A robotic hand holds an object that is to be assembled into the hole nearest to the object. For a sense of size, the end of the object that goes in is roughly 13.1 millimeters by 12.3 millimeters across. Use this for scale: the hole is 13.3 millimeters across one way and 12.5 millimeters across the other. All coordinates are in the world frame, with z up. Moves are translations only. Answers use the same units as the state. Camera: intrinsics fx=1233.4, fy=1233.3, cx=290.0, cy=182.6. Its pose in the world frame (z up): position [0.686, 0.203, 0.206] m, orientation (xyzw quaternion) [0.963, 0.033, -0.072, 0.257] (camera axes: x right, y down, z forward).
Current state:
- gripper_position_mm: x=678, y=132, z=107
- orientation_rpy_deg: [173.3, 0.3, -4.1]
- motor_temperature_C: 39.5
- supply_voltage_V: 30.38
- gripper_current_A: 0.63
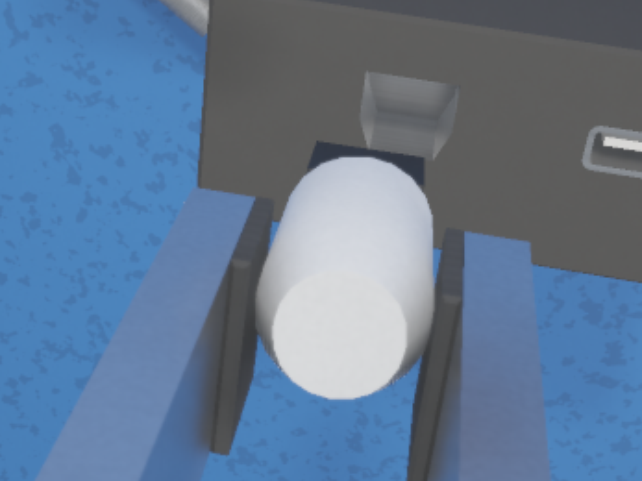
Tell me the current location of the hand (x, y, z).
x=678, y=132, z=107
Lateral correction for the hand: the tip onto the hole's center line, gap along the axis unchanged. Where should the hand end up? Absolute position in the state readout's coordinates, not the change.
x=681, y=129, z=107
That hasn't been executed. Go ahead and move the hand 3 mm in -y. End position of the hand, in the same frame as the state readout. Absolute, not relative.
x=678, y=129, z=107
